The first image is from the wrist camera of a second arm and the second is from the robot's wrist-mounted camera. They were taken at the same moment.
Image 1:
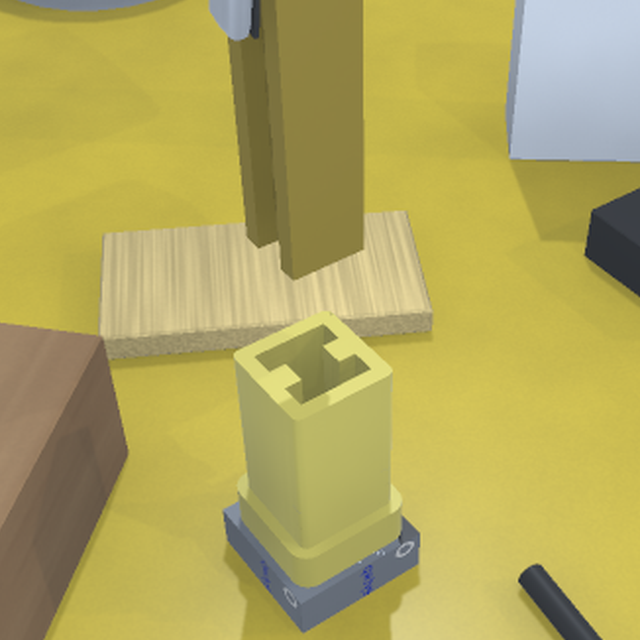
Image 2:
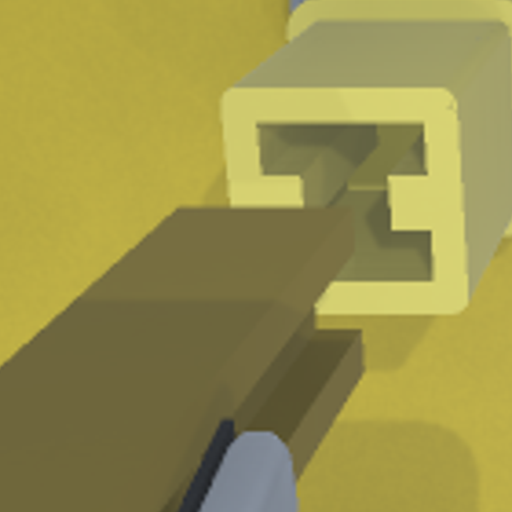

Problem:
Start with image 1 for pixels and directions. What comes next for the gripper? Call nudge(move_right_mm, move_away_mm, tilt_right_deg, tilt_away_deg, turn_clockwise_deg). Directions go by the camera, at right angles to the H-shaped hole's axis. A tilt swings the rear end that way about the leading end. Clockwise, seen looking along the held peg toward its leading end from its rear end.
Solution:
nudge(0.1, 0.3, 0, 0, 0)
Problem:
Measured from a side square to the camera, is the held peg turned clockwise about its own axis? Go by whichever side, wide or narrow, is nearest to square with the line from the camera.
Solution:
No
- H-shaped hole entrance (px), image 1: (312, 362)
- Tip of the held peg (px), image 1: (305, 243)
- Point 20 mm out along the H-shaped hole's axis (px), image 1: (307, 258)
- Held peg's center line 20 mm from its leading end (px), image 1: (298, 115)
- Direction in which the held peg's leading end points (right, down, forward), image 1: [-0.01, 0.70, 0.72]
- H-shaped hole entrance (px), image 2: (346, 202)
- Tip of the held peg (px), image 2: (272, 290)
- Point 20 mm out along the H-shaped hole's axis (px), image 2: (286, 276)
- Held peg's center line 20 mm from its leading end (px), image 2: (190, 389)
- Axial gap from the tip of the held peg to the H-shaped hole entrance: 22.8 mm
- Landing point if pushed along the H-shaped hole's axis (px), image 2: (343, 205)
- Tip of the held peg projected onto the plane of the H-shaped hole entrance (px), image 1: (311, 364)
